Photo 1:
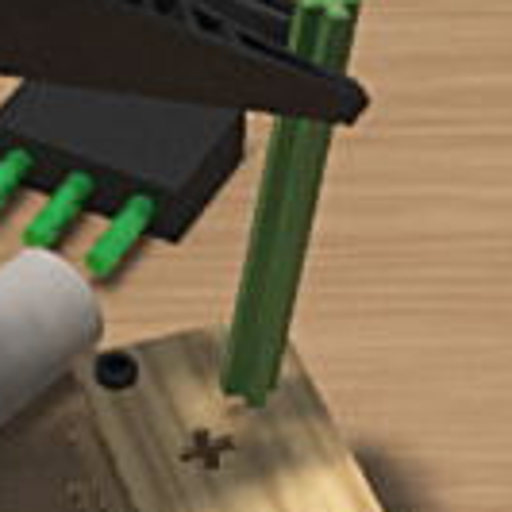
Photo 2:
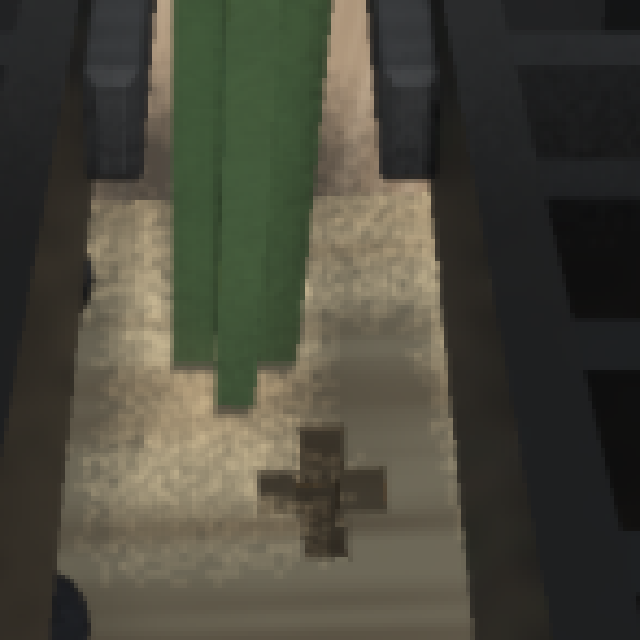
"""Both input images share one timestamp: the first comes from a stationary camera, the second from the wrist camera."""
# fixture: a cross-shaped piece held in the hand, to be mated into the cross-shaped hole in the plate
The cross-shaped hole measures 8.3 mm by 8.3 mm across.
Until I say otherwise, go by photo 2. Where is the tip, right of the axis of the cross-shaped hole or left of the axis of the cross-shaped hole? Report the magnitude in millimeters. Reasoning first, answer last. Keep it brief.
Tip at (235, 347), cross-shaped hole at (323, 489)
Gap along the axis ≈ 4.1 mm
Pushed straight in, it lands at (235, 365)
Its miss has a component of 86.9 px left
Scale that way ≈ 15.13 px/mm
Offset = 86.9 / 15.13 = 5.7 mm
So: 5.7 mm left
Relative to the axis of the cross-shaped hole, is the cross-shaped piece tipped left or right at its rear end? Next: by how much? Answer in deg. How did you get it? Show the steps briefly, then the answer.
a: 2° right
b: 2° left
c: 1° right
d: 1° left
Tip at (235, 347)
30 mm back along its center line: (245, 133)
If it were straight, that would be at (230, 190)
The difference has a component of 14.6 px right
At about 18.02 px/mm, that's 14.6 / 18.02 = 0.8 mm
Its rear end leans asin(0.8 / 30) = 2° that way, so its tip points left
So: a
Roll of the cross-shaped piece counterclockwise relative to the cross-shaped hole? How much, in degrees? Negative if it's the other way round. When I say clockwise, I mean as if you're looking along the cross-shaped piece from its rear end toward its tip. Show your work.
Across its tip, its midline runs from (180, 347) to (289, 348)
Matched to the cross-shaped hole, that would run from (180, 348) to (289, 346)
So it's rolled about 2° clockwise
So: -2
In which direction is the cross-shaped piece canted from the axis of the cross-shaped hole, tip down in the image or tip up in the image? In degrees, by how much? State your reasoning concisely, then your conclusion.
Tip at (235, 347)
30 mm back along its center line: (245, 133)
If it were straight, that would be at (230, 190)
The difference has a component of 57.5 px up in the image
At about 17.44 px/mm, that's 57.5 / 17.44 = 3.3 mm
Its rear end leans asin(3.3 / 30) = 6° that way, so its tip points down in the image
So: 6° down
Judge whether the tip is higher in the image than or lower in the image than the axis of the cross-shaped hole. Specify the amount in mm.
8.0 mm higher
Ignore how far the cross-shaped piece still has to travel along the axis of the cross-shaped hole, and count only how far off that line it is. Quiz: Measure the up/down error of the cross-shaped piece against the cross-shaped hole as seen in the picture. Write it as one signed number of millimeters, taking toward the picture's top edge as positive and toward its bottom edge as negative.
+8.0 mm
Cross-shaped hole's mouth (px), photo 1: (206, 447)
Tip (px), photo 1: (247, 390)
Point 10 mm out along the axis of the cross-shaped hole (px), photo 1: (208, 400)
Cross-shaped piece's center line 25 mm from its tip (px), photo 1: (272, 269)
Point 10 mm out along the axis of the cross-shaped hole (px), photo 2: (326, 451)
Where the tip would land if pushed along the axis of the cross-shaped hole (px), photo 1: (246, 409)
